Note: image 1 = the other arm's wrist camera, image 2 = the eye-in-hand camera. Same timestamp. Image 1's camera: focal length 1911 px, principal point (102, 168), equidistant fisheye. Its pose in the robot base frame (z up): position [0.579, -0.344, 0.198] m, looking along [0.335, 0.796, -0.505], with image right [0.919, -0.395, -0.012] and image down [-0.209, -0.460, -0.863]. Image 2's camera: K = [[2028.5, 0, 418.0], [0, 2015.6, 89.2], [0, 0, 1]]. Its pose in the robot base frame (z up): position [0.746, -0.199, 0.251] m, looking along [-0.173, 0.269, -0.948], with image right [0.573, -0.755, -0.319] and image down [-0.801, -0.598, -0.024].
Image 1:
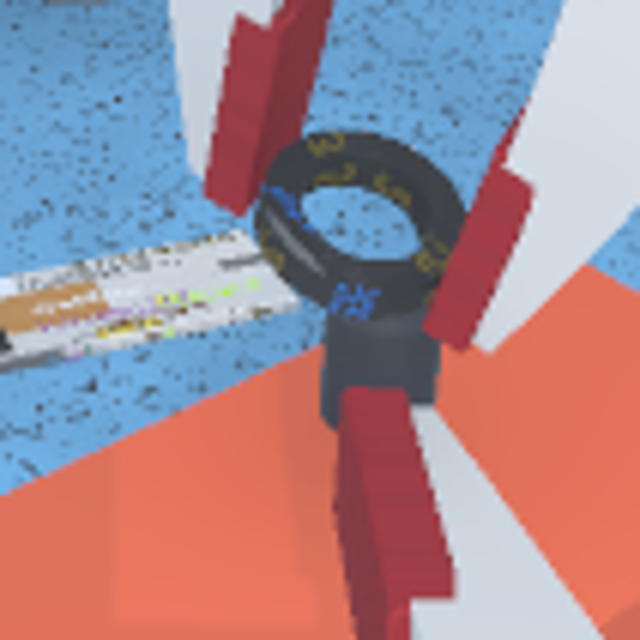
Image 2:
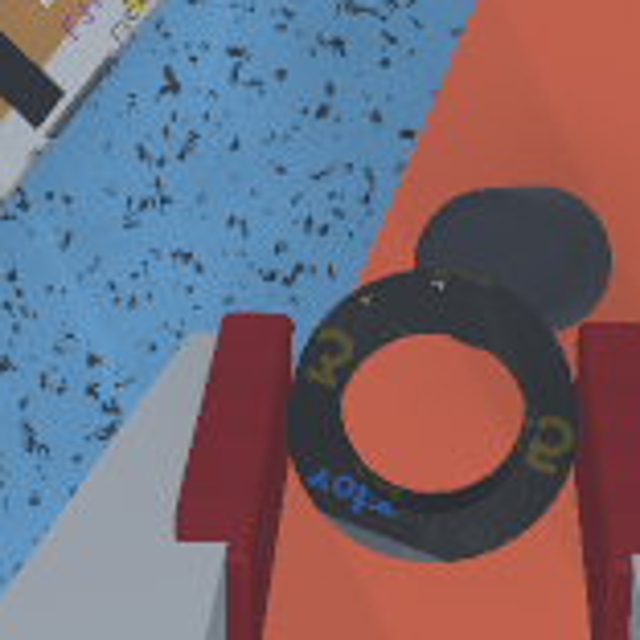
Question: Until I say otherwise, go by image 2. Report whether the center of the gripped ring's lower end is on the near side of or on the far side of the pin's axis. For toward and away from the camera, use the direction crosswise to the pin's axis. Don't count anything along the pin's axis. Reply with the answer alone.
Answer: Far side
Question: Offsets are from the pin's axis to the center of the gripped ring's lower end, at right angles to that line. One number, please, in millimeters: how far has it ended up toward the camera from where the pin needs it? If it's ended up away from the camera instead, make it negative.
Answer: -4.3 mm
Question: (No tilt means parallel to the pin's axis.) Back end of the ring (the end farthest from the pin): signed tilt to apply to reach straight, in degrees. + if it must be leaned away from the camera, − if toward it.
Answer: 14°
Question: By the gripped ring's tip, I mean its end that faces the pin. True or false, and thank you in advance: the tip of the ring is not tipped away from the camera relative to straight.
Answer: False
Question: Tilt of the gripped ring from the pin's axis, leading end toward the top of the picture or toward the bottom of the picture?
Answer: Up
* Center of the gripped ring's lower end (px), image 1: (355, 236)
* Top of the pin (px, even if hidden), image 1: (387, 289)
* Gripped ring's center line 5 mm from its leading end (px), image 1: (365, 211)
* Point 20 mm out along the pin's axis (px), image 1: (396, 163)
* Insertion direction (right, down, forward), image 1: [0.01, 0.86, 0.50]
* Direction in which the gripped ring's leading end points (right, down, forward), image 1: [-0.16, 0.66, 0.73]
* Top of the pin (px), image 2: (484, 270)
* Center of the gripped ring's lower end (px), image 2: (432, 405)
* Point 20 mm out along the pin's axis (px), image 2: (422, 283)
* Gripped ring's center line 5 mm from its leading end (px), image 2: (432, 421)
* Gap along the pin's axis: 15.0 mm
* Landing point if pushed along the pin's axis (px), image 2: (478, 386)
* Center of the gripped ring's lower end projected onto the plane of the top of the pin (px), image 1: (348, 332)
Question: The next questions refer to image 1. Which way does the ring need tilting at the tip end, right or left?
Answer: Right
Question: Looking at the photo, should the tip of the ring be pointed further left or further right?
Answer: It should be pointed further right.
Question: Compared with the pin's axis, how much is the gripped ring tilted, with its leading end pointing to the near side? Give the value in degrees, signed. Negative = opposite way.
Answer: -16
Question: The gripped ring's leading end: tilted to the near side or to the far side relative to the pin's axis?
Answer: Far side
